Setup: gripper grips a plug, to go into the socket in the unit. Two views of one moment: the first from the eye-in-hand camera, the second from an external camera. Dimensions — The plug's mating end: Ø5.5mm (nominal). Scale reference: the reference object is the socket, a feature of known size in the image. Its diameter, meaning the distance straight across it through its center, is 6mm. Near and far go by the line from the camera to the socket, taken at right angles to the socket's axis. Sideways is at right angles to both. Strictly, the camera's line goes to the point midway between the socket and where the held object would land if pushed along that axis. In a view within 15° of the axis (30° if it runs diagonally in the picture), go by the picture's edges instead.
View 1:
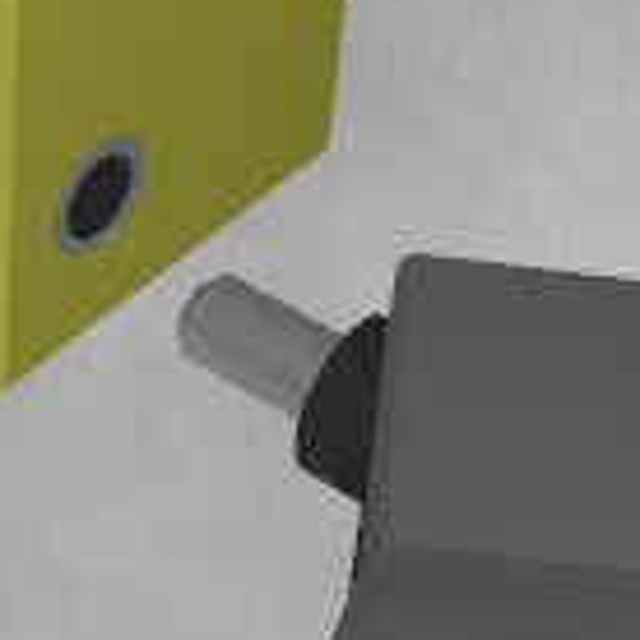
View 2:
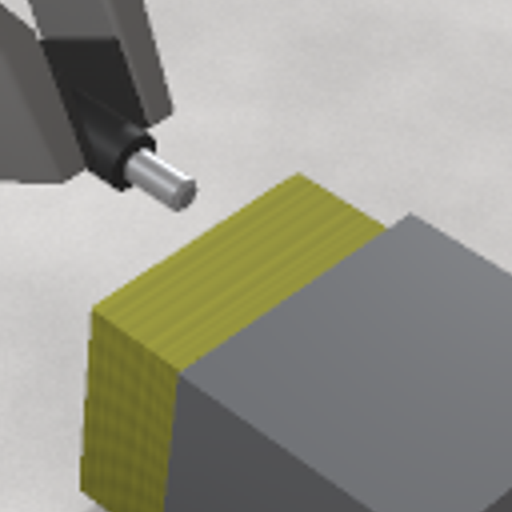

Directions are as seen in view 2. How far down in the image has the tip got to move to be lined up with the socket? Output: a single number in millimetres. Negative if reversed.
+3

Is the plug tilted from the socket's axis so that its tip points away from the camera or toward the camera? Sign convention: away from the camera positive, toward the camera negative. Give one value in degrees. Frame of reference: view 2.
0
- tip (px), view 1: (199, 310)
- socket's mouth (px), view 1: (99, 196)
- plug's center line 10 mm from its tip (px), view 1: (331, 384)
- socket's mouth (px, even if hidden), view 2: (231, 251)
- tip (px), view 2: (188, 198)
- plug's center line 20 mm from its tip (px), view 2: (91, 134)
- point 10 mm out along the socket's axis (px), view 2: (180, 218)
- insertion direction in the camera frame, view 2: [0.66, 0.51, -0.55]
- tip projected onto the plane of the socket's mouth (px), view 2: (241, 232)
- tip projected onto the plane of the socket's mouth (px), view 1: (70, 238)
